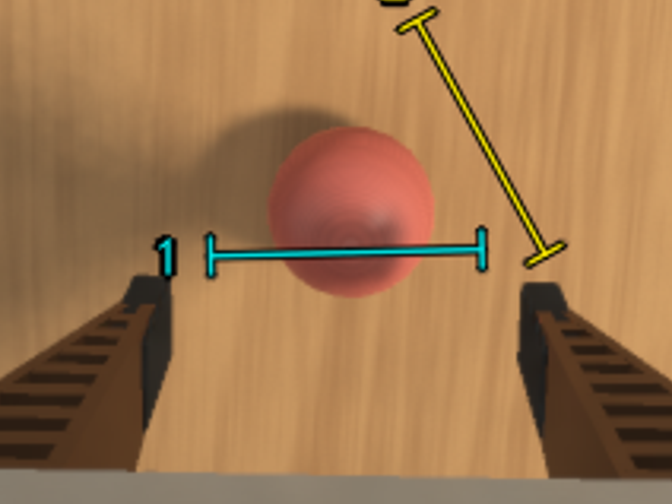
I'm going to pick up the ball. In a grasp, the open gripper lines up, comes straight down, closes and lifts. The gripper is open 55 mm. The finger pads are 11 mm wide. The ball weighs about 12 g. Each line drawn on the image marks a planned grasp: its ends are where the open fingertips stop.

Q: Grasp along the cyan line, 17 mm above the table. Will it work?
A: Yes.
